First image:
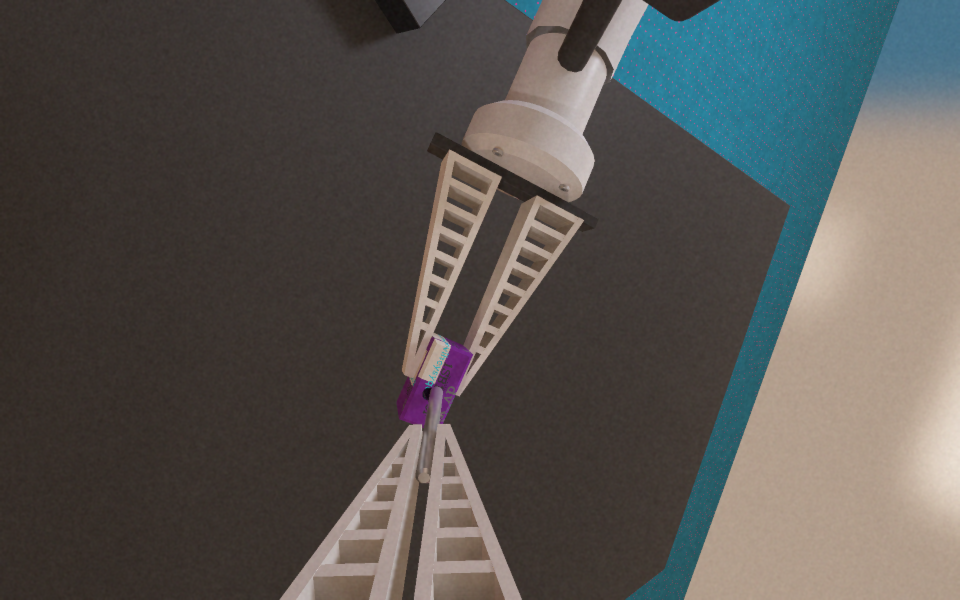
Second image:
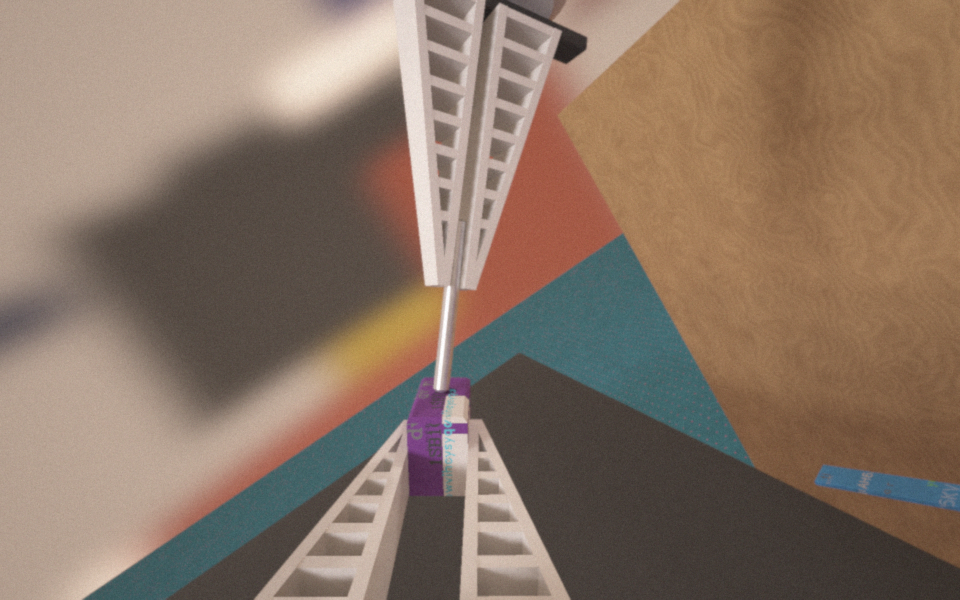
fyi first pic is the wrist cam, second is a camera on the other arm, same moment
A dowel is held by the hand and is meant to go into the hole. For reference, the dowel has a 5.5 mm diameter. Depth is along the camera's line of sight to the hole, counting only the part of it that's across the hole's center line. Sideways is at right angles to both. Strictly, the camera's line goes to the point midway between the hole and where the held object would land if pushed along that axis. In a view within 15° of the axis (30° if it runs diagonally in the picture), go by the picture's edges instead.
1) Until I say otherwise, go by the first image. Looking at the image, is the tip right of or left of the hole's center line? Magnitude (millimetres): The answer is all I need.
3.4 mm right
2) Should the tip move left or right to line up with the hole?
left
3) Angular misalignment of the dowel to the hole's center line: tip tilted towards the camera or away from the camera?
towards
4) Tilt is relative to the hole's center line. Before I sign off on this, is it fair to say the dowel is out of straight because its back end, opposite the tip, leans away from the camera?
Yes
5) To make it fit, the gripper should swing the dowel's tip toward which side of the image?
Left
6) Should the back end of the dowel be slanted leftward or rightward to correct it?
It should be slanted rightward.
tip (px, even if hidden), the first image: [436, 391]
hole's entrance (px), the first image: [429, 393]
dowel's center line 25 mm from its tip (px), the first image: [432, 420]
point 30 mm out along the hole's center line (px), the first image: [438, 416]
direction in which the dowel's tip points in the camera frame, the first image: [-0.03, -0.24, 0.97]
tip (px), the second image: [440, 391]
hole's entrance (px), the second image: [448, 390]
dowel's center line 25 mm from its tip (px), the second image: [448, 319]
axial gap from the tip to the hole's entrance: 0.6 mm
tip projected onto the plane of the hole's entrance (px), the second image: [441, 393]
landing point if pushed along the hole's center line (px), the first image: [436, 391]
